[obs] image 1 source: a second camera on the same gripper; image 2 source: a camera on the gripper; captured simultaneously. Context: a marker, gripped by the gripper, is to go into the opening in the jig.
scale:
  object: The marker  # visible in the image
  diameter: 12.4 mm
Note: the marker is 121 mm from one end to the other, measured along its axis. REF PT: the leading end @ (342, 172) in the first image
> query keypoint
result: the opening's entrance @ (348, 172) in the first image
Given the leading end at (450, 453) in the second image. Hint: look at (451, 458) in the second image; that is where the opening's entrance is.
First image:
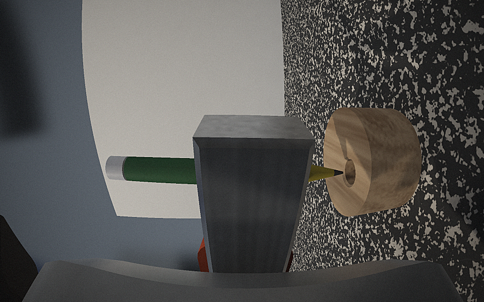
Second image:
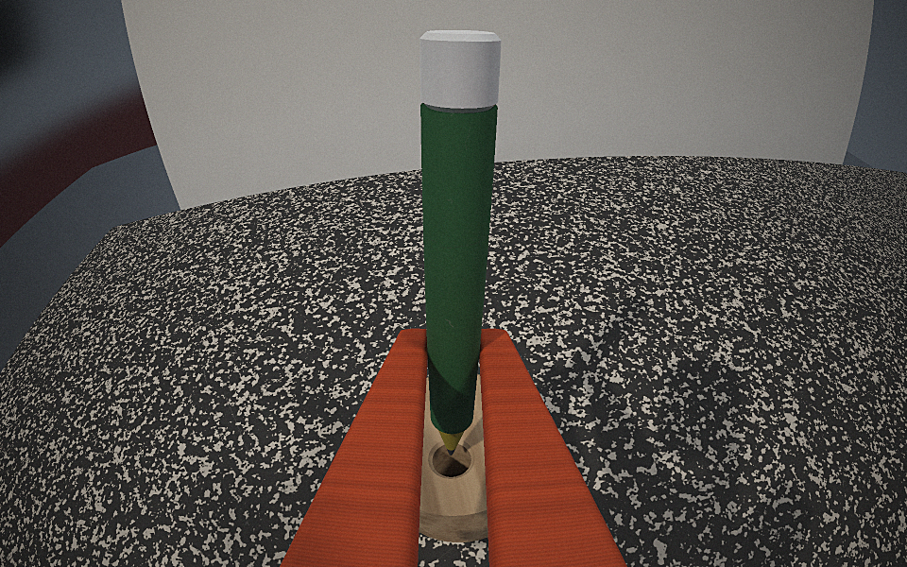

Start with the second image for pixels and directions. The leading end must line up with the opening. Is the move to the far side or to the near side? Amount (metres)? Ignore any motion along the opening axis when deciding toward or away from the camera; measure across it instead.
0.000 m

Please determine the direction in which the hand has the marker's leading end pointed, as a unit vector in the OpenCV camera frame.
[-0.02, 0.78, 0.62]

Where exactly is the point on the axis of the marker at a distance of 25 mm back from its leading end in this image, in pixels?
(451, 413)

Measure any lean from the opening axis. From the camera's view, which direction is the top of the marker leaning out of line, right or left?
Right

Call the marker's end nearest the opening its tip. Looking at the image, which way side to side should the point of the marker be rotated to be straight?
Right

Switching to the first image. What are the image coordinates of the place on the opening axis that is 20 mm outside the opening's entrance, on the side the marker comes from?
(312, 175)

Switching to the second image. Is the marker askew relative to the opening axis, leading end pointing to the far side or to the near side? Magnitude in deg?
1° to the far side

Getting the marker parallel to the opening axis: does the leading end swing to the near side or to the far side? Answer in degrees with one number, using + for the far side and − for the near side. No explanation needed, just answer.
-1

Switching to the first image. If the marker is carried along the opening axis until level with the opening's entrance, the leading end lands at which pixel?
(348, 172)

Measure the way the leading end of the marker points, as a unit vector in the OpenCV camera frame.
[1.00, 0.02, 0.03]

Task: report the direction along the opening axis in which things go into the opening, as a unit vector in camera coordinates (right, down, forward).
[1.00, -0.05, 0.00]

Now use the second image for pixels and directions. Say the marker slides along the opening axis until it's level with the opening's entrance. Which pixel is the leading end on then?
(451, 458)

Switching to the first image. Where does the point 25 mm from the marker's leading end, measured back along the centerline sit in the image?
(297, 172)

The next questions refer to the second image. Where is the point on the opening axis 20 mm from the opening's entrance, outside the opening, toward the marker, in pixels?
(447, 428)
